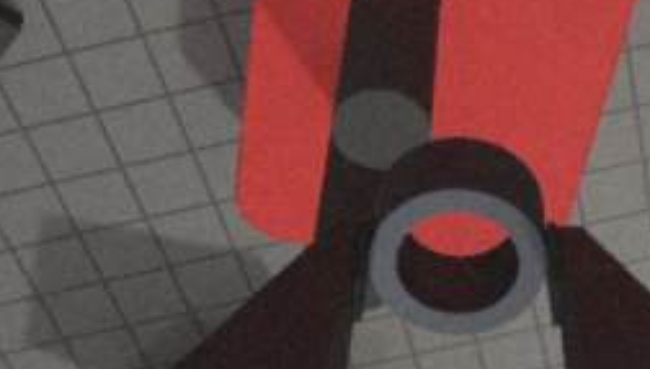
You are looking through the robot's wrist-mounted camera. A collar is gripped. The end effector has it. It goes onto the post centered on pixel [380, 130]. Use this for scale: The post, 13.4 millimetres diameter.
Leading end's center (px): [459, 208]
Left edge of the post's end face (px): [330, 126]
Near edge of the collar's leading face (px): [466, 136]
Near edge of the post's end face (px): [383, 90]
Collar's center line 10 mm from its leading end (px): [457, 255]
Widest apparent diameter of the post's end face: 100 px
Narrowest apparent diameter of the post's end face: 78 px
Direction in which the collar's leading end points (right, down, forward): [0.05, -0.55, 0.84]
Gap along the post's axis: 20 mm
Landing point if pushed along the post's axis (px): [464, 108]
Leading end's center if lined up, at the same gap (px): [369, 230]
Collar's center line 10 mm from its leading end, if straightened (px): [456, 265]
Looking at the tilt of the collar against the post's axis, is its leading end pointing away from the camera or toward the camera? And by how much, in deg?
Away, 8°
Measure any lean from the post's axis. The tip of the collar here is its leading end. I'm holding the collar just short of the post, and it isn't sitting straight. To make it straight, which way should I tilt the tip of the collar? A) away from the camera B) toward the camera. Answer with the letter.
B
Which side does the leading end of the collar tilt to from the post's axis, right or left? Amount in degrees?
0°
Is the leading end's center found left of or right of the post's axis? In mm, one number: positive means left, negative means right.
-11
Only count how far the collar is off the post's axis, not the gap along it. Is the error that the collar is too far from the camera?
No
